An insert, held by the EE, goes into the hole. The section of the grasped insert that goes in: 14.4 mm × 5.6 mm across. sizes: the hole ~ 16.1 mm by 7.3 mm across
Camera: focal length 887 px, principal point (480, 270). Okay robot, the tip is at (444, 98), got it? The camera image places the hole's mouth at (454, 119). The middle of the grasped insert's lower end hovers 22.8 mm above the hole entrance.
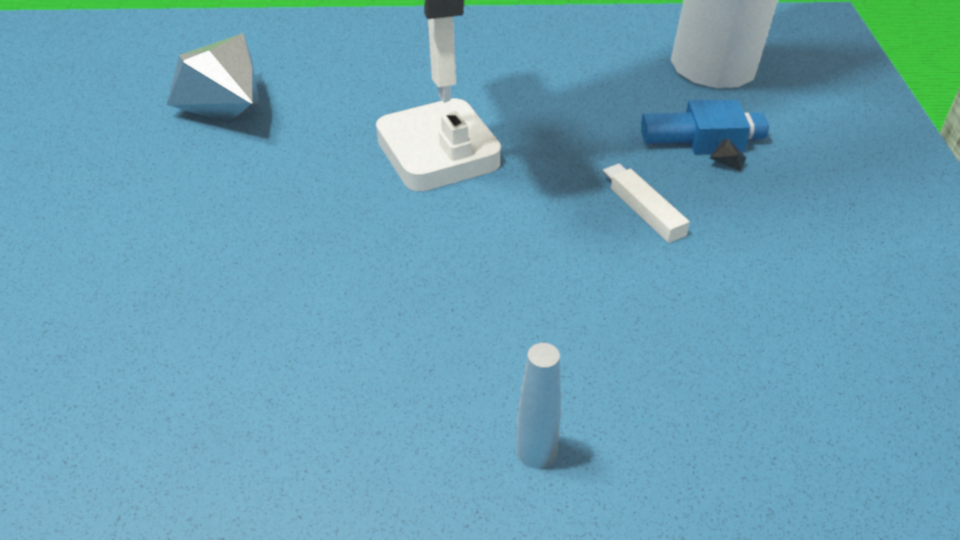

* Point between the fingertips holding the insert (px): (437, 2)
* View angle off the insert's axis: 67 deg
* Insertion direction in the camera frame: [0.00, 0.72, 0.69]
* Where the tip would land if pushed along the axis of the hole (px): (445, 127)
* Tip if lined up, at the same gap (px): (453, 91)
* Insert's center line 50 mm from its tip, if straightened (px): (442, 30)

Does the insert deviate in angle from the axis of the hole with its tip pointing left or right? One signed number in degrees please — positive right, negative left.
1

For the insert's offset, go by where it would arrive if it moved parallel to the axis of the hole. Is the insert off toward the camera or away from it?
toward

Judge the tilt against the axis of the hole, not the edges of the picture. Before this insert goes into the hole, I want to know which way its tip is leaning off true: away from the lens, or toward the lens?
Toward the lens

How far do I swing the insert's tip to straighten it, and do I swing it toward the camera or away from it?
9°, away from the camera

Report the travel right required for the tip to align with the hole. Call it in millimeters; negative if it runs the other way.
6.0
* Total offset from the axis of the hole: 10.8 mm
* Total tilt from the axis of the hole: 9 deg
